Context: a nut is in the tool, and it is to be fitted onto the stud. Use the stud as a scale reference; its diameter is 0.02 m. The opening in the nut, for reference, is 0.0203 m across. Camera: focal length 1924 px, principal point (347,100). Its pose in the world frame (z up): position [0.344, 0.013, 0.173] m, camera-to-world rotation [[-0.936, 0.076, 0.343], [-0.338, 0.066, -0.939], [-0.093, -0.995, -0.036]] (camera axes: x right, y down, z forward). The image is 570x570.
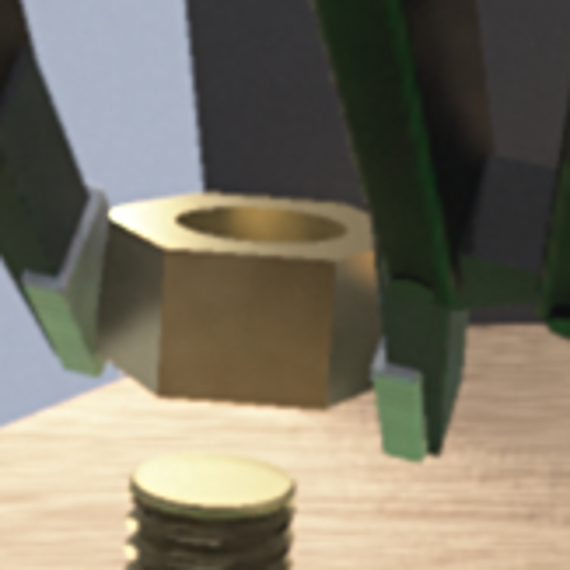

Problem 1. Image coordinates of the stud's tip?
(213,477)

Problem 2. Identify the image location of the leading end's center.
(251,366)

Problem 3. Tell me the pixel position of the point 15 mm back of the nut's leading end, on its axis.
(260,241)

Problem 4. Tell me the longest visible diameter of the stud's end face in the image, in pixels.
157 px

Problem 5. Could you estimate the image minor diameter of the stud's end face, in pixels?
52 px

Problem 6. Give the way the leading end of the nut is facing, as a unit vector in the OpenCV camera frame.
[-0.07, 0.99, 0.14]

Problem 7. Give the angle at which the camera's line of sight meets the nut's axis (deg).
74°

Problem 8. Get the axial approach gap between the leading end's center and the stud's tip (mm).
11.8 mm

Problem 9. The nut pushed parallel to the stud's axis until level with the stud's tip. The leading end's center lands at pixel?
(246,463)

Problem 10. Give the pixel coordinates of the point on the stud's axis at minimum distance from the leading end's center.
(219,378)

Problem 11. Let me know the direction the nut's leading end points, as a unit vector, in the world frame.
[0.19, -0.04, -0.98]

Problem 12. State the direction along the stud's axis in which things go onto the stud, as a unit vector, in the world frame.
[0.18, -0.04, -0.98]

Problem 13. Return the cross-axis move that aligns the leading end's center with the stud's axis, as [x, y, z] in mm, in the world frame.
[1.3, 6.6, 0.0]

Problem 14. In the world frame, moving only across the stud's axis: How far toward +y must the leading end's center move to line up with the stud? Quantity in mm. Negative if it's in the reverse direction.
+6.6

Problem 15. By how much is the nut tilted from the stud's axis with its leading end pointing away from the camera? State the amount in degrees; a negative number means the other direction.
0

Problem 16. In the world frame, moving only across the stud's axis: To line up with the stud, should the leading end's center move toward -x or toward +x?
+x

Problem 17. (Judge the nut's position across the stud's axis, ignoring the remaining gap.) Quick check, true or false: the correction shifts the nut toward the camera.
True

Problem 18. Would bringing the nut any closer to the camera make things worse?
No

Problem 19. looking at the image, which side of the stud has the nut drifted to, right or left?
right

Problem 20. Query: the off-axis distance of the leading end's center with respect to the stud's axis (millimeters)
6.7 mm
